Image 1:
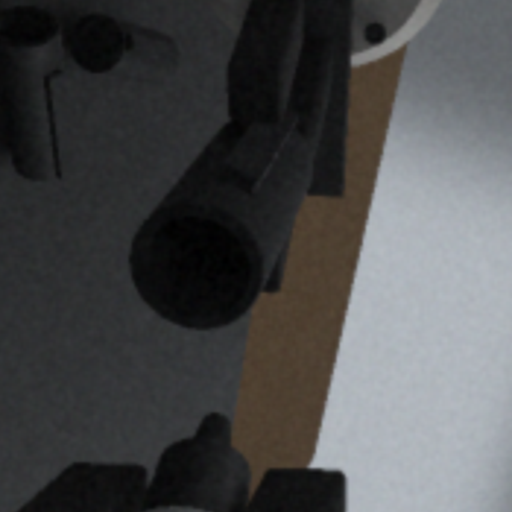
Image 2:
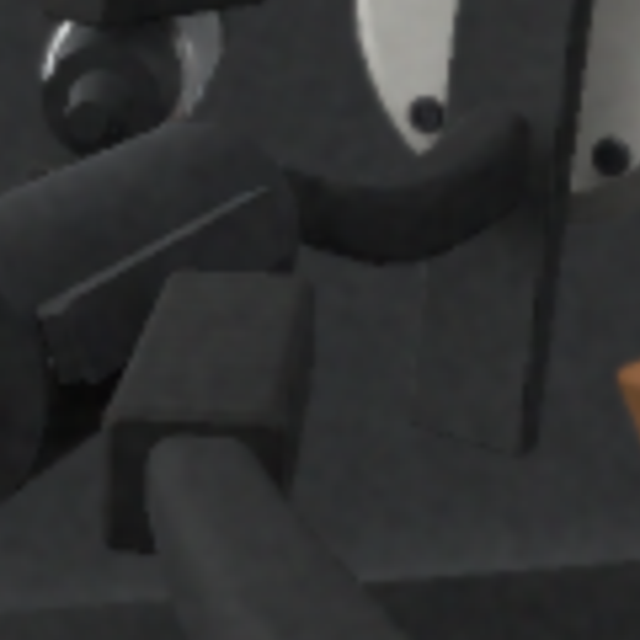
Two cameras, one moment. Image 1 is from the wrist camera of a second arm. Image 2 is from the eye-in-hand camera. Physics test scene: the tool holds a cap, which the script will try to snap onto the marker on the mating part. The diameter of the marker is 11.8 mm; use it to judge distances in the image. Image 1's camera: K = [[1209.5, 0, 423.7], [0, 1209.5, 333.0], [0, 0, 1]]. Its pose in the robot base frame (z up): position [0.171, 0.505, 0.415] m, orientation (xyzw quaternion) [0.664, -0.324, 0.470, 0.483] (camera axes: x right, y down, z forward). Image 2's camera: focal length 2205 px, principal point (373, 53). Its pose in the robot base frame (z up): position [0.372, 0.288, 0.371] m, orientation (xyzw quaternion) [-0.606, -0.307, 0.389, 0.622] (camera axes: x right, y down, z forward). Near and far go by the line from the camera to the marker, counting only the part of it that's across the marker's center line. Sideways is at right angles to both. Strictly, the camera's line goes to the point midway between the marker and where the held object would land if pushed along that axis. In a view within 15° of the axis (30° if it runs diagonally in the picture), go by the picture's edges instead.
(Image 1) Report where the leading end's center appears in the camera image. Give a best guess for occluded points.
(196, 268)

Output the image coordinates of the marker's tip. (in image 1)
(216, 423)

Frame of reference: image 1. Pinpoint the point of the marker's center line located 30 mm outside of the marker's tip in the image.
(251, 278)

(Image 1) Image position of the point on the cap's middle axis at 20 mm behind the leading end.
(227, 218)

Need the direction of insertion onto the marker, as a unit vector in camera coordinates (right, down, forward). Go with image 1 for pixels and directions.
[-0.03, 0.62, -0.79]

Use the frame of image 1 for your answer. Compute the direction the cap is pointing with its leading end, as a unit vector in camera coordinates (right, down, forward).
[-0.04, 0.40, -0.92]

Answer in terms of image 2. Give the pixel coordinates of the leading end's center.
(200, 226)

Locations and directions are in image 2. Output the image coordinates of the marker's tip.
(86, 121)

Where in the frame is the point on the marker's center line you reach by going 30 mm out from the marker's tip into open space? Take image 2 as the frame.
(18, 209)

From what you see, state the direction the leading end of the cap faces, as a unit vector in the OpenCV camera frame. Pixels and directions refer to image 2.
[0.28, -0.13, 0.95]

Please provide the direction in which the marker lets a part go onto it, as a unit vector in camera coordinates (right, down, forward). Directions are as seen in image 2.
[0.04, -0.18, 0.98]

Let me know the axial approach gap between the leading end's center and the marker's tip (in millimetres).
15.3

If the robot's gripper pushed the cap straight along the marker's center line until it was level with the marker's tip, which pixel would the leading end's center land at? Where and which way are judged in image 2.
(220, 180)

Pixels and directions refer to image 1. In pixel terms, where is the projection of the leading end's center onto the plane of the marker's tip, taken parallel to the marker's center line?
(172, 345)

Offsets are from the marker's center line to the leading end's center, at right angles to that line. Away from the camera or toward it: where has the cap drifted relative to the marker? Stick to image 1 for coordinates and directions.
Toward it

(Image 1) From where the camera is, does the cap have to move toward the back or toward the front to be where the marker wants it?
back

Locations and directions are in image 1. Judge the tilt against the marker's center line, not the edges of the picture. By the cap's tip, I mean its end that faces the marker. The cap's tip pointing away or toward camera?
toward

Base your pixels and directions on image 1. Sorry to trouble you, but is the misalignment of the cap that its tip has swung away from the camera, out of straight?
No

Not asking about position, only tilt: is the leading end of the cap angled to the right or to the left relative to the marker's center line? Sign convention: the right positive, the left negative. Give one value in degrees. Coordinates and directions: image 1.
-5.3

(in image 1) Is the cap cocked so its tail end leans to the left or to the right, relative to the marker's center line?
right
